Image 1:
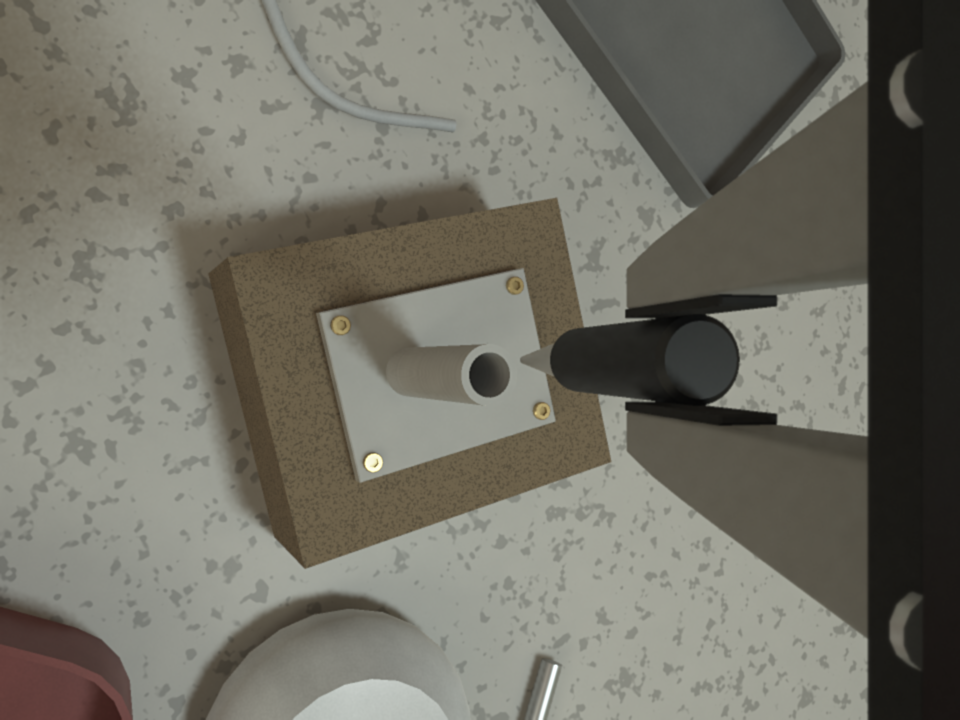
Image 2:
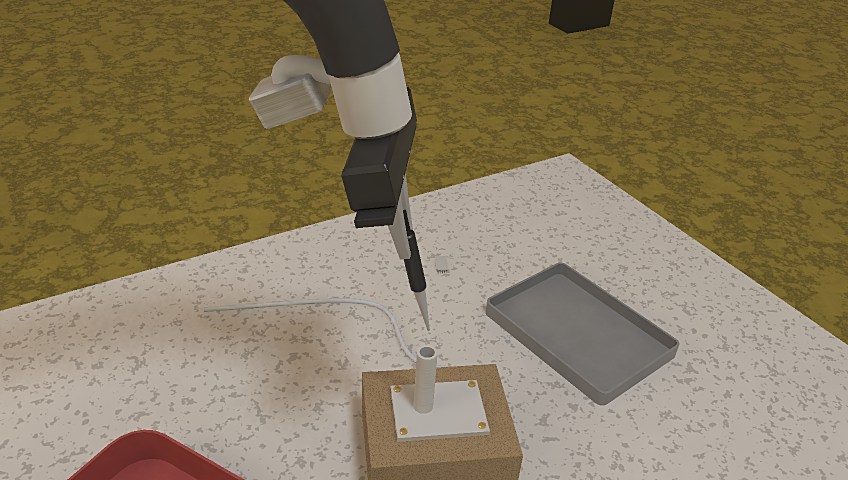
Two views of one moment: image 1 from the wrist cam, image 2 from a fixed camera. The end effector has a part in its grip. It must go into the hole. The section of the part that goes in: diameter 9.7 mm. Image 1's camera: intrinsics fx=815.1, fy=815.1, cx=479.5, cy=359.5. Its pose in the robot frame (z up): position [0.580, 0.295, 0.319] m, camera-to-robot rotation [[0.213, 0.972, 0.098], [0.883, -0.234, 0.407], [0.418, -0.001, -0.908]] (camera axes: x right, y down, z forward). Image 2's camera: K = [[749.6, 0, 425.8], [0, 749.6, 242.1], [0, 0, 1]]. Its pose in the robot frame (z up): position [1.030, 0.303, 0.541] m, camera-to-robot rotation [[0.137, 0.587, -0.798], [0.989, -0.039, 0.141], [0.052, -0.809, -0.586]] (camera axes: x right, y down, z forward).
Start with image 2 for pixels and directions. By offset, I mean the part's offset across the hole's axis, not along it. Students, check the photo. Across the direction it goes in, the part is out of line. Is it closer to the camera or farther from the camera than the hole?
Farther
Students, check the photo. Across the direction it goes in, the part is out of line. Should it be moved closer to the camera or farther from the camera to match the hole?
Closer
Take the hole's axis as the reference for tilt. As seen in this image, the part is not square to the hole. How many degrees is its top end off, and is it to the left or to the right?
13 degrees, to the left
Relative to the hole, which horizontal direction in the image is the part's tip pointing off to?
Right
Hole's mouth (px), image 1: (489, 375)
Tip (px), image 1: (523, 359)
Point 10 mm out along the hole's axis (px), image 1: (506, 375)
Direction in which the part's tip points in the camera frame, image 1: [-0.20, 0.00, 0.98]
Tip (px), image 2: (428, 330)
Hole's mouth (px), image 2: (427, 352)
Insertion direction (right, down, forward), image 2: [-0.05, 0.81, 0.59]
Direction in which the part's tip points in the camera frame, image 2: [0.18, 0.81, 0.56]
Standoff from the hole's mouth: 20.1 mm
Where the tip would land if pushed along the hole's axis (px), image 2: (427, 348)
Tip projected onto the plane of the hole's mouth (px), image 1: (488, 360)
